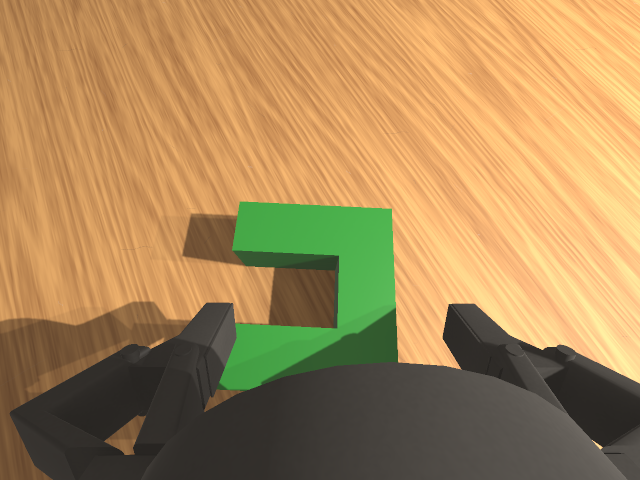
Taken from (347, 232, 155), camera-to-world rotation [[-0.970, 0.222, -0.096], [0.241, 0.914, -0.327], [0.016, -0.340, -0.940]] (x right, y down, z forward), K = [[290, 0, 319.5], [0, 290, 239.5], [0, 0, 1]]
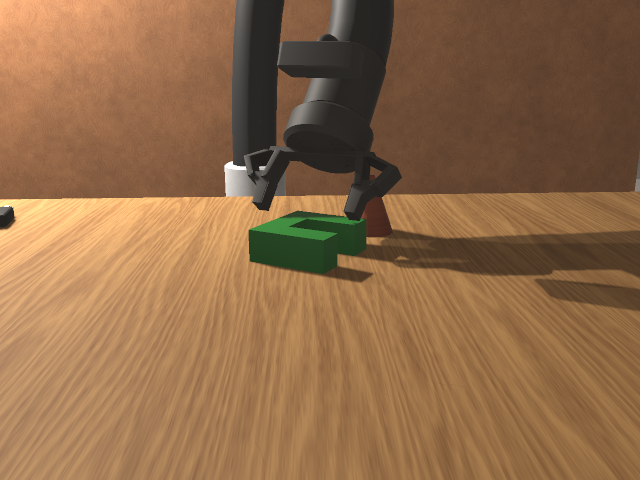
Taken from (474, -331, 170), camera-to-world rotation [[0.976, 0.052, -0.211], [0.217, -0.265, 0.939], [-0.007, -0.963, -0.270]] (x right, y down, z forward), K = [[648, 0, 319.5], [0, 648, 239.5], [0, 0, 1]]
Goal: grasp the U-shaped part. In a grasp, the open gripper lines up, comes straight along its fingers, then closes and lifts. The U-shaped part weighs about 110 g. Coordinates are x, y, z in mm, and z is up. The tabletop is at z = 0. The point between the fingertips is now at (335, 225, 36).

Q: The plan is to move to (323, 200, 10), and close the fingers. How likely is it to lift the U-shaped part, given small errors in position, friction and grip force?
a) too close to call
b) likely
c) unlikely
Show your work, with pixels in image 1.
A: Open fingertips: (265, 269) and (427, 270)
Their height above the table: 10 mm
Way in: a finger hits the U-shaped part at (223, 323).
Answer: c

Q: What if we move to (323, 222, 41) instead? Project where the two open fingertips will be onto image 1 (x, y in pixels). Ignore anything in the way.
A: (261, 302) and (475, 303)

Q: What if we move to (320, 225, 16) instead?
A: (279, 315) and (457, 316)

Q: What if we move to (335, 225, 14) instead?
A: (248, 324) and (425, 324)

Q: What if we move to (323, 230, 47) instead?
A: (261, 324) and (493, 325)

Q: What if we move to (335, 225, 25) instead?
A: (241, 322) and (434, 323)

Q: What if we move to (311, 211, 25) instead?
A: (289, 278) and (471, 279)

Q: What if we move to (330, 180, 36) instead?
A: (231, 216) and (416, 218)
